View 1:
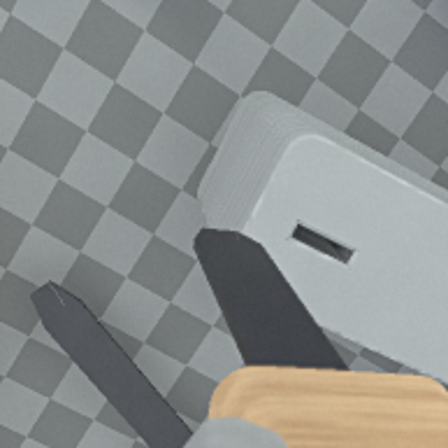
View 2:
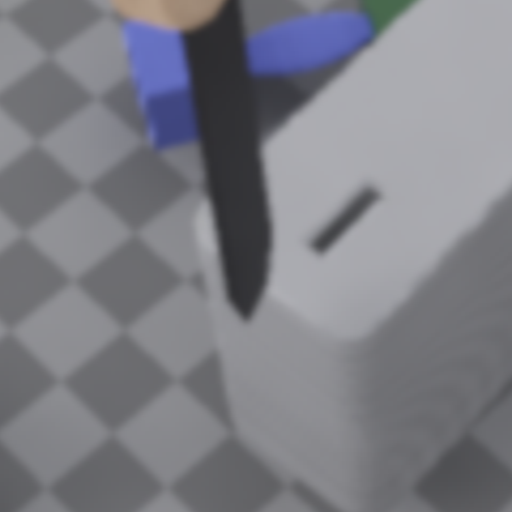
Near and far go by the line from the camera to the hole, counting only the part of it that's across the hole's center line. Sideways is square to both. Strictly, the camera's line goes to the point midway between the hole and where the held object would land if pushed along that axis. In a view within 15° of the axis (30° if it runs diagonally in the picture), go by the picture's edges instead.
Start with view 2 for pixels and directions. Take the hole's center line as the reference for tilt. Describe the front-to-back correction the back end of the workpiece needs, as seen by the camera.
Leaning toward the camera
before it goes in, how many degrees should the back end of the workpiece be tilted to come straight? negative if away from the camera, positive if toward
+2.1°
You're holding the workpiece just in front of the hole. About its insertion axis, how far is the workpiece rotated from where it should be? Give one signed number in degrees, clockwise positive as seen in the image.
-19.7°
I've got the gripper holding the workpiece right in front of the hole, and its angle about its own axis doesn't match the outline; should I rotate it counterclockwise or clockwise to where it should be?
Rotate it 19.7° clockwise.
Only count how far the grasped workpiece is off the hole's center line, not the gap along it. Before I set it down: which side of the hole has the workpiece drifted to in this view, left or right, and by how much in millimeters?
Left, 12 millimeters
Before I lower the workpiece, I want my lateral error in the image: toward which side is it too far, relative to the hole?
The left.
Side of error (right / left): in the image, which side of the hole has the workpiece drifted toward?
Left
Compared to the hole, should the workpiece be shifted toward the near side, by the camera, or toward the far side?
Toward the far side, 16 mm.
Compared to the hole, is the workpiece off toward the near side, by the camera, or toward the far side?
Toward the near side, 16 mm.
